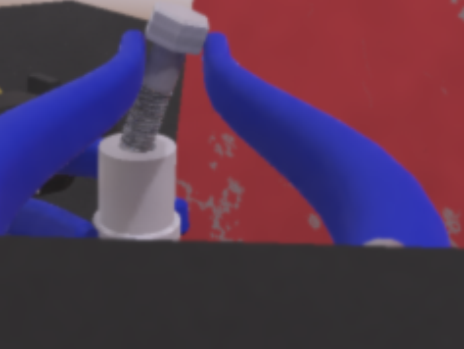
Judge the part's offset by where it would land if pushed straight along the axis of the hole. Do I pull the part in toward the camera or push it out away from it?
Push it out away from the camera, 12.3 mm.
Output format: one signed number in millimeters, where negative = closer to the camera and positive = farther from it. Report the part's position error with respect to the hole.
-12.3
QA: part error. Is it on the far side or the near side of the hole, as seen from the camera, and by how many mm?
Near side, 12.3 mm
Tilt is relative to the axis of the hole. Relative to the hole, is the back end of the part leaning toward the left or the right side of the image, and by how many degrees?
Toward the right side, 17.5 degrees
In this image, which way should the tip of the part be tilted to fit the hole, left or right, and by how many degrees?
Right, 17.5 degrees
